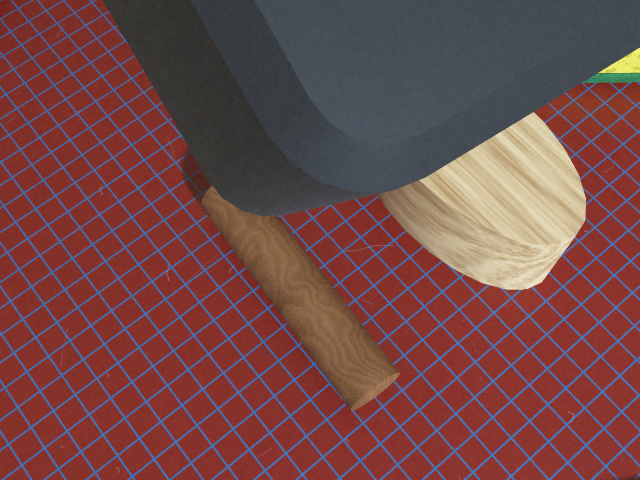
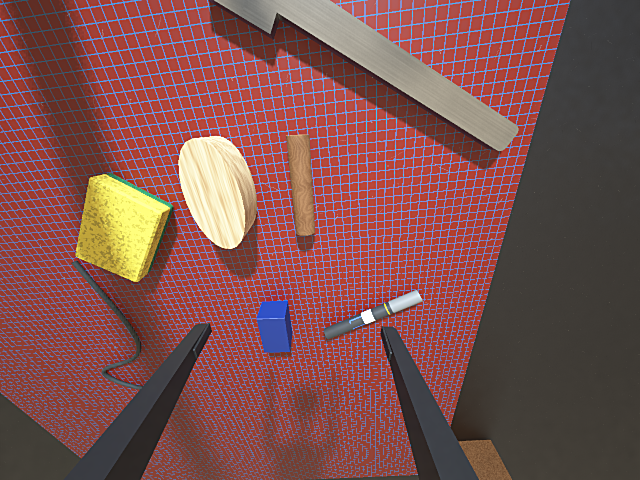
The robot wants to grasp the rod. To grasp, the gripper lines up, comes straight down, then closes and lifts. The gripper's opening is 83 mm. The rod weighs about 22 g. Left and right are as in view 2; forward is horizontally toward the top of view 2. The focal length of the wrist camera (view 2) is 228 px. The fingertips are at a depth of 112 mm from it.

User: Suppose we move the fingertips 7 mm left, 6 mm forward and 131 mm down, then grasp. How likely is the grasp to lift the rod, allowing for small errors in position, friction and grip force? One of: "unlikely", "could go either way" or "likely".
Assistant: unlikely

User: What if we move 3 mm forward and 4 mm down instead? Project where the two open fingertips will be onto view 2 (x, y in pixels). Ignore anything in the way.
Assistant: [213, 316] and [379, 319]

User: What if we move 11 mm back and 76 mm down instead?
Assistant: [254, 262] and [357, 264]

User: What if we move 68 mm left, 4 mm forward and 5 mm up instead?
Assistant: [59, 328] and [238, 331]

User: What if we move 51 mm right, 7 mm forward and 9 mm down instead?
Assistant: [316, 303] and [478, 306]
